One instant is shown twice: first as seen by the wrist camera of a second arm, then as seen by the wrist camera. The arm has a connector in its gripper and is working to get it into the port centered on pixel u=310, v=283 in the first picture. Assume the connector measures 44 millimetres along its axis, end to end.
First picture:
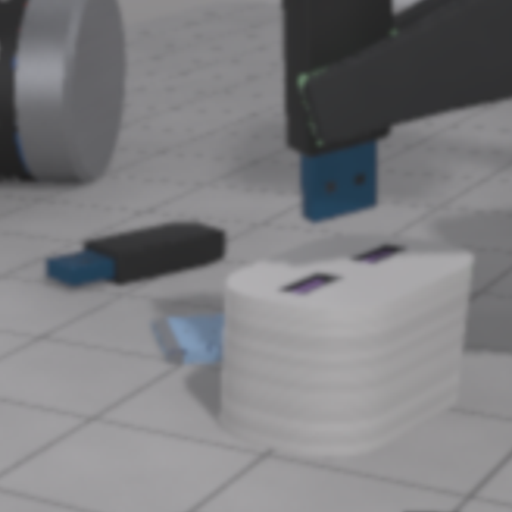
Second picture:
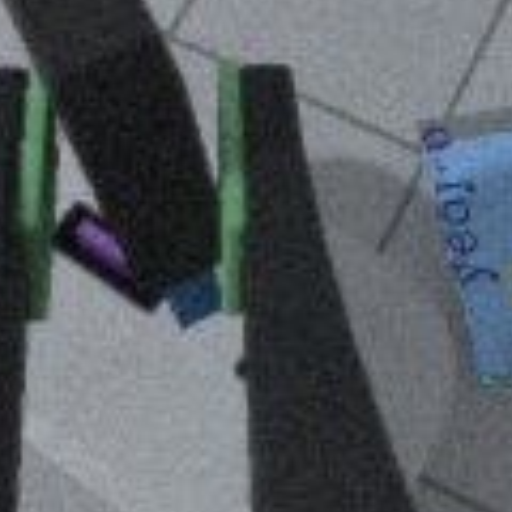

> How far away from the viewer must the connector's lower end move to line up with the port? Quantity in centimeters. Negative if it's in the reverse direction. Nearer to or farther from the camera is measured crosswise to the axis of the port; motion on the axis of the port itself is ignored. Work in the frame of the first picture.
-0.7

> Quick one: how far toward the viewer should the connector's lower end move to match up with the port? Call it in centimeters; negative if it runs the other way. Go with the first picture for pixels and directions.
0.7

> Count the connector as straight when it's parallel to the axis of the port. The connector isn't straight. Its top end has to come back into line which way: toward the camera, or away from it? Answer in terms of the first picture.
away

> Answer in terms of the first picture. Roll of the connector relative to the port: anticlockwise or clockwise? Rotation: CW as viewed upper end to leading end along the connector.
Clockwise

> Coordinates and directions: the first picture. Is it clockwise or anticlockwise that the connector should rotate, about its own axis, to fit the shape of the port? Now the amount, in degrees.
Anticlockwise, 29 degrees

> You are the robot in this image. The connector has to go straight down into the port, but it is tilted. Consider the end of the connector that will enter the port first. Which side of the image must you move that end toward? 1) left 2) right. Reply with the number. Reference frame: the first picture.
1

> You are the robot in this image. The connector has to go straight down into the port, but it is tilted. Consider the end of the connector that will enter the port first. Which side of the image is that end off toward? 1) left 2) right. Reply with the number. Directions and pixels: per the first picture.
2

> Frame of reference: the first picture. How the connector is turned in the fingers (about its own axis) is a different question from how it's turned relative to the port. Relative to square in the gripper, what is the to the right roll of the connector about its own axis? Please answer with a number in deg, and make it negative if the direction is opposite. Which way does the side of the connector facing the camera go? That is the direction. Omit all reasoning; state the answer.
23

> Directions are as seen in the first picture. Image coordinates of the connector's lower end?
(338, 212)

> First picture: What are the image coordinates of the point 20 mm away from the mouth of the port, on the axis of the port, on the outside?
(318, 163)

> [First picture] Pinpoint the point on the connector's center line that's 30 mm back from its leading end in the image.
(337, 30)

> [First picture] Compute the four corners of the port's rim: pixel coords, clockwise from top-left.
(276, 290), (317, 272), (343, 277), (302, 295)

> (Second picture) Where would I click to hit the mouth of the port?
(113, 256)

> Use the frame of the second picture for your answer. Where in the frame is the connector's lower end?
(177, 263)

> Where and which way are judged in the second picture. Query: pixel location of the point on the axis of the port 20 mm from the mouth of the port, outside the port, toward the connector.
(91, 176)

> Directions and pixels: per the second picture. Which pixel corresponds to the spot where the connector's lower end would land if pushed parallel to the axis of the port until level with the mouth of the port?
(183, 299)

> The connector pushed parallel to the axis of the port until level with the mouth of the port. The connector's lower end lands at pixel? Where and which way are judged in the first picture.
(334, 272)
